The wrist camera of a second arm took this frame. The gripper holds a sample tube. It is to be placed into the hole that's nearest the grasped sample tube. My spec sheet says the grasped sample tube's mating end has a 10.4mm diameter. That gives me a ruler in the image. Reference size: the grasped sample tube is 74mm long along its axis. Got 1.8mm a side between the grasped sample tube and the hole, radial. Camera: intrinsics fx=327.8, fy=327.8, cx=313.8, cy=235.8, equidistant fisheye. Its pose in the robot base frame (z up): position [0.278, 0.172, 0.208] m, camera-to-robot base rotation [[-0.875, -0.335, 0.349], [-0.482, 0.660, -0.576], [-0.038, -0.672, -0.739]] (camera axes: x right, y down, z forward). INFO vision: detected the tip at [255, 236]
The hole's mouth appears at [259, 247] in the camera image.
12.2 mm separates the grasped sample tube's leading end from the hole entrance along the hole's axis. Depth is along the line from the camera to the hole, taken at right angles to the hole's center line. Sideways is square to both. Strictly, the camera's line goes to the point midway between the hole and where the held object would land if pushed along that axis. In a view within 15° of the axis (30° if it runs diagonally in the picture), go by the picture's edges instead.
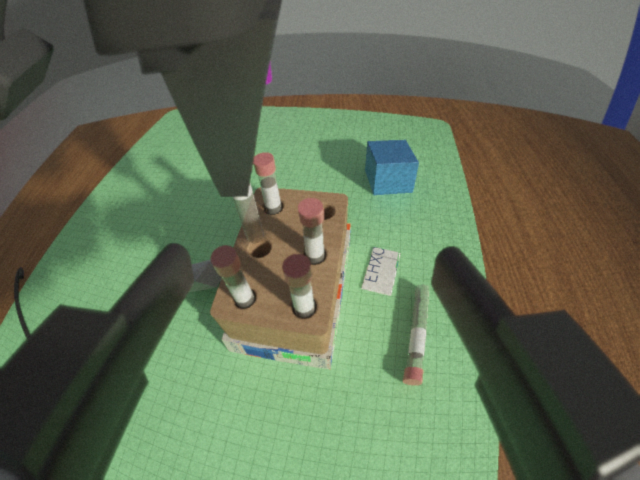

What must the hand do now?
It's lined up and straight, so guide it straight in.
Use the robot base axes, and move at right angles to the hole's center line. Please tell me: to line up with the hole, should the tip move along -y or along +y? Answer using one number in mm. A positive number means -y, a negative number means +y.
0.8
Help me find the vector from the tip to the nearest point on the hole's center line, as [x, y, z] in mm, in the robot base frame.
[0.5, -0.8, 0.1]
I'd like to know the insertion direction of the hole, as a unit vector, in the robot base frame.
[0.03, -0.08, -1.00]
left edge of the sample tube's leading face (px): [248, 239]
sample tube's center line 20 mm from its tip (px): [248, 214]
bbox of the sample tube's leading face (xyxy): [247, 230, 263, 243]
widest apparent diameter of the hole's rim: 23 px
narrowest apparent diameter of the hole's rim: 18 px
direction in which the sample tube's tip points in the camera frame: [0.05, 0.60, 0.80]
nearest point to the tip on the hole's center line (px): [255, 235]
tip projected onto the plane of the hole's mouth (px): [259, 248]
